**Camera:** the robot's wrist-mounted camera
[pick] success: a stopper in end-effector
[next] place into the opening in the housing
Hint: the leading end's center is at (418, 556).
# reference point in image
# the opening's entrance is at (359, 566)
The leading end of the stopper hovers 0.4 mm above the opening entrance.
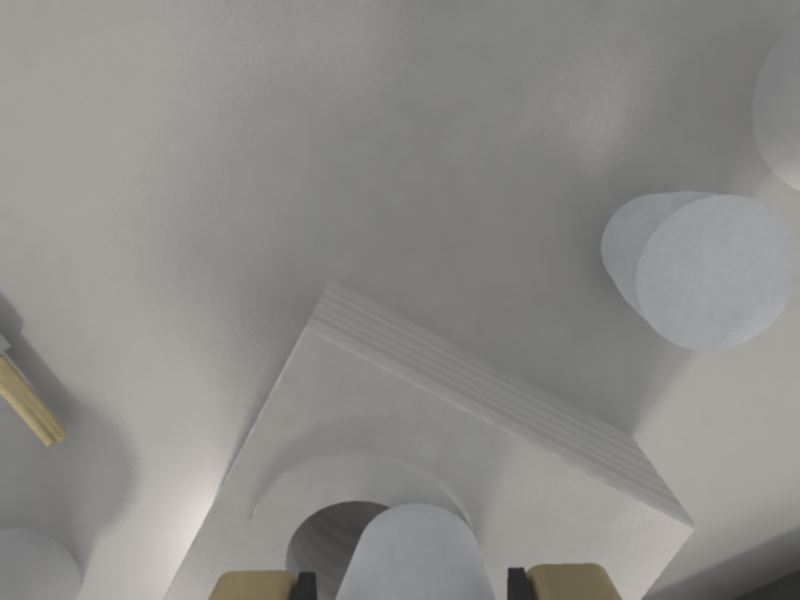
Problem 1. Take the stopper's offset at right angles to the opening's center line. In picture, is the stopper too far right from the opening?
Yes
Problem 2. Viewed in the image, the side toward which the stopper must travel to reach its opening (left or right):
Left
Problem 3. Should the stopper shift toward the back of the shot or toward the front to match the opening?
Toward the back
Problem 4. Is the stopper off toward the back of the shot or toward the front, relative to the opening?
Toward the front
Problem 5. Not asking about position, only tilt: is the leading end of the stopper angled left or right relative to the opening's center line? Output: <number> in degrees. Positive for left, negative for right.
-2
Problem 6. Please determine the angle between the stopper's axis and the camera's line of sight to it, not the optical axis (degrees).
37°
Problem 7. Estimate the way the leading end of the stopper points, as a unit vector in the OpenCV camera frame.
[0.05, -0.26, 0.96]
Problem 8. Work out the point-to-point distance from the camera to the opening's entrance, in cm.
9.3 cm
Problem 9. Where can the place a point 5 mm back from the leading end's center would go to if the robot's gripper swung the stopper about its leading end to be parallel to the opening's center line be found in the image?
(418, 582)
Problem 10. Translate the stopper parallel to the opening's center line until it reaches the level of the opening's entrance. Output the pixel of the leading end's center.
(418, 554)
